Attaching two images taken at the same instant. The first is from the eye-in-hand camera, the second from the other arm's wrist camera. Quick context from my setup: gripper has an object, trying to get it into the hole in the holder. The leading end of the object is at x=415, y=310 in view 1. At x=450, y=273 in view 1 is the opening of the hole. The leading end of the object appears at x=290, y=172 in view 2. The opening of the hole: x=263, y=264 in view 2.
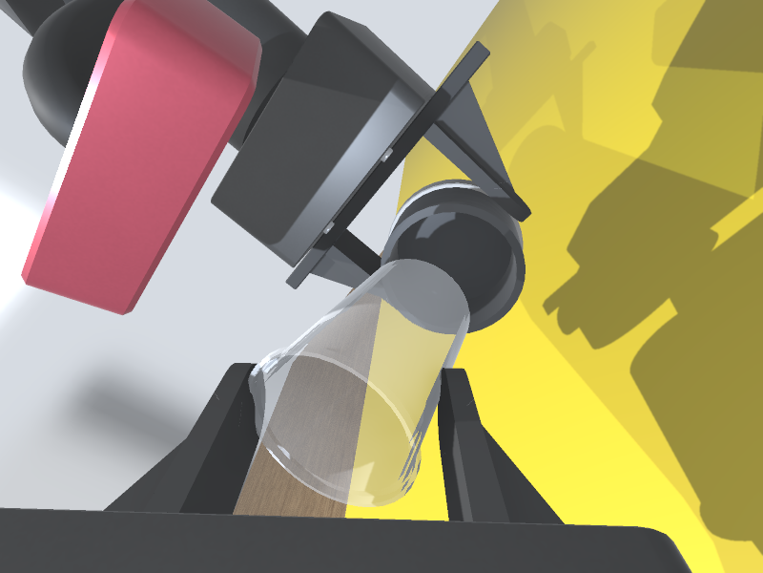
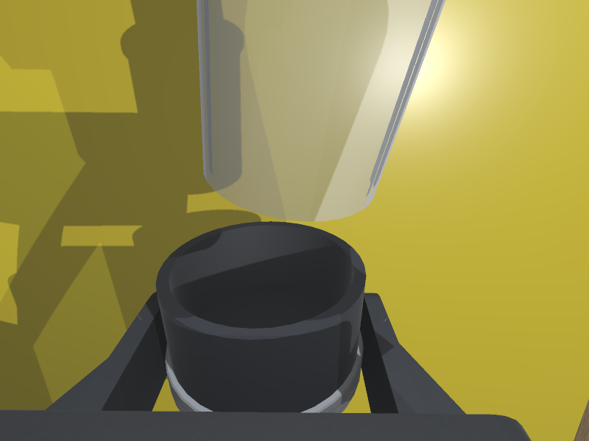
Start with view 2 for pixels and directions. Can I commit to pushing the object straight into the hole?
No. Swing the object's rear end 8° to the left and 10° further from the camera, pivoting on its tip. Shift the object 7 mm to the left and 7 mm further from the camera. Then guide it straight in.
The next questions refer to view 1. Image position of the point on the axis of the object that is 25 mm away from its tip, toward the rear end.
x=383, y=353
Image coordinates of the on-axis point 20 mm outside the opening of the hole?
x=447, y=299
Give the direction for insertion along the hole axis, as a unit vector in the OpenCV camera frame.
[0.19, -0.44, 0.88]
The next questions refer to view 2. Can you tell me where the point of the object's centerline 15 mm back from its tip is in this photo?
x=302, y=97
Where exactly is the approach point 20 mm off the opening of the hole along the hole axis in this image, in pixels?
x=260, y=191
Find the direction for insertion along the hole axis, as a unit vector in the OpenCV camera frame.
[-0.01, 0.91, 0.42]
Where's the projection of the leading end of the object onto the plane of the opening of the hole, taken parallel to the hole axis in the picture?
x=290, y=280
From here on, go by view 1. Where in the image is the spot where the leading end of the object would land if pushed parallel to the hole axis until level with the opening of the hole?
x=423, y=274
